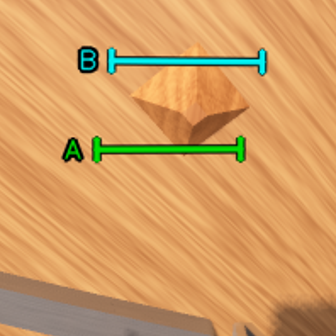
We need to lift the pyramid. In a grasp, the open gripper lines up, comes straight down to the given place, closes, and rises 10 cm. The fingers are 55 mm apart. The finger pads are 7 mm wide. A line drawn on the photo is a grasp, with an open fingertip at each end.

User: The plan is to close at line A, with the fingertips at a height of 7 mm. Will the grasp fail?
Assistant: Yes
